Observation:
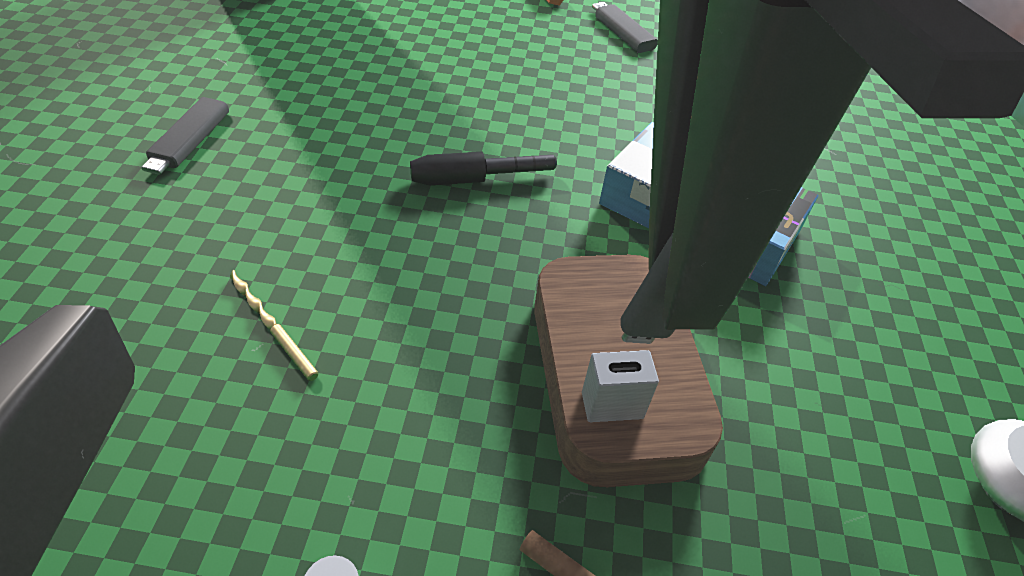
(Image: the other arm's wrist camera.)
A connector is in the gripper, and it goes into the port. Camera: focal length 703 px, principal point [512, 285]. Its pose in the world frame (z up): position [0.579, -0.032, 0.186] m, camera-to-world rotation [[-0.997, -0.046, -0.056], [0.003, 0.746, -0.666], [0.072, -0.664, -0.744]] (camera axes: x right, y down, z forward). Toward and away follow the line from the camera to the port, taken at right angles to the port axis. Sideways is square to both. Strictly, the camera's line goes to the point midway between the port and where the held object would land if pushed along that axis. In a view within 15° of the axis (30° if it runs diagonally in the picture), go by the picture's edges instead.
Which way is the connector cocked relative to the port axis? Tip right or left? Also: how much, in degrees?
8° left

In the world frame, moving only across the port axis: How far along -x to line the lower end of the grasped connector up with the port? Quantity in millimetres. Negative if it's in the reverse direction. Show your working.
Move right ≈ -0.6 mm, along [-0.93, 0.36, 0.00]
Move to the far side ≈ -0.3 mm, along [-0.36, -0.93, 0.00]
x: -0.6 × -0.93 + -0.3 × -0.36 = 0.7 mm
So: -0.7

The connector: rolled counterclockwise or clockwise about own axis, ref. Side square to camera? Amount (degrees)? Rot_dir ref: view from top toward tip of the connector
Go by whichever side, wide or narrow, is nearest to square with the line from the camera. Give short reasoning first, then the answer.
Across its tip, its midline runs from [621, 337] to [652, 340]
Square to the camera, that would run from [623, 329] to [650, 348]
So it's rolled about 35° counterclockwise
So: 35° counterclockwise

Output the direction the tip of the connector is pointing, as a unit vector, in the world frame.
[0.08, -0.19, -0.98]

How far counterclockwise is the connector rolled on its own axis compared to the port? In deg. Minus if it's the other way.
-5

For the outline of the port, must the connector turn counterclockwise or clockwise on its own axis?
Counterclockwise

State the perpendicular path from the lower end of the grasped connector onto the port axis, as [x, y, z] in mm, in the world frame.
[0.7, 0.1, 0.0]

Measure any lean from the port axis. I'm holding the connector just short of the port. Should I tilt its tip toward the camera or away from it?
Toward the camera.
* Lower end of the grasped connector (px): [637, 339]
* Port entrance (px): [625, 367]
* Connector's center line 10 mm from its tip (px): [649, 320]
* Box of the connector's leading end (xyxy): [621, 333, 652, 344]
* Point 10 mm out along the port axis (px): [632, 344]
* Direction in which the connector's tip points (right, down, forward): [-0.15, 0.50, 0.85]
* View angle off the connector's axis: 32°
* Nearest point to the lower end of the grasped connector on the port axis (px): [634, 339]
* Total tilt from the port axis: 12°
